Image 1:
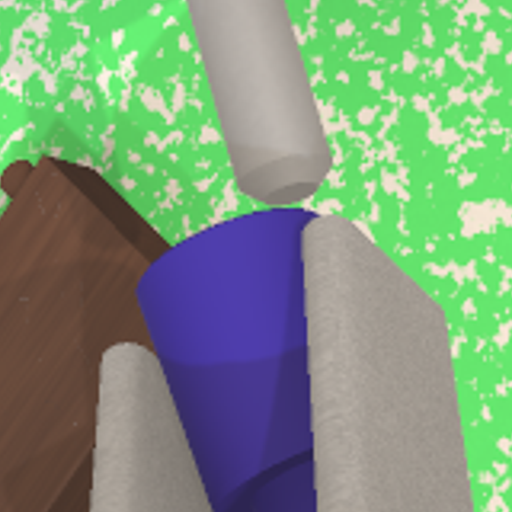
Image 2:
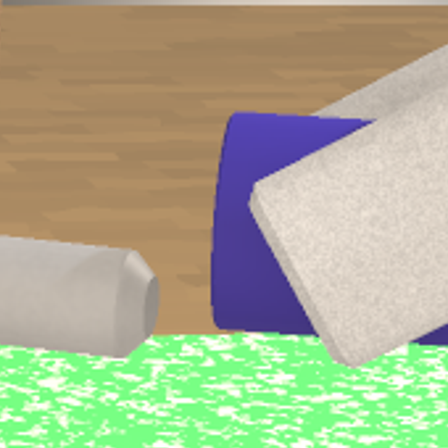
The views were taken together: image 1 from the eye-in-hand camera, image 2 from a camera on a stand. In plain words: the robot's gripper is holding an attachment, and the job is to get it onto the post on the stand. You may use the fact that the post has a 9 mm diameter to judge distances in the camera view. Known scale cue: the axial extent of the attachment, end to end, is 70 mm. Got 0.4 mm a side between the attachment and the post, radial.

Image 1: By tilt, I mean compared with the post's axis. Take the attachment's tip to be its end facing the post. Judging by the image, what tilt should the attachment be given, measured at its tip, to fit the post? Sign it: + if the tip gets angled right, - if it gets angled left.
5.8°

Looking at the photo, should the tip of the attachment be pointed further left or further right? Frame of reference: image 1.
It should be pointed further right.

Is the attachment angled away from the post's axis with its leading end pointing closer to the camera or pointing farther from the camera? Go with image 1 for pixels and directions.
Farther
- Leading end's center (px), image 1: (232, 258)
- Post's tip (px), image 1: (291, 194)
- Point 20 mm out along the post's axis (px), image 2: (393, 334)
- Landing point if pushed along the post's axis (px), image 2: (147, 212)
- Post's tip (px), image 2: (151, 307)

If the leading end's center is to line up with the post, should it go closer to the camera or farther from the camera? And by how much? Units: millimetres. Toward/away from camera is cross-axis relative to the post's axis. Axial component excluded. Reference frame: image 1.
6.2 mm farther

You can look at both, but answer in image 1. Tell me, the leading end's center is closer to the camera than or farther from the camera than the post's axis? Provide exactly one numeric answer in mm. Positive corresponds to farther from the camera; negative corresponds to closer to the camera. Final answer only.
-6.2
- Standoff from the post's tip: 6.3 mm
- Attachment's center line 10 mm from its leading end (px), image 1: (273, 364)
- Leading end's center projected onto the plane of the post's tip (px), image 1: (214, 191)
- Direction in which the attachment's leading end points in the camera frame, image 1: [-0.34, -0.80, 0.50]
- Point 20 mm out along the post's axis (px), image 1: (353, 408)
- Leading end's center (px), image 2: (224, 220)
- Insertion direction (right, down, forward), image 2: [-0.95, -0.12, 0.30]
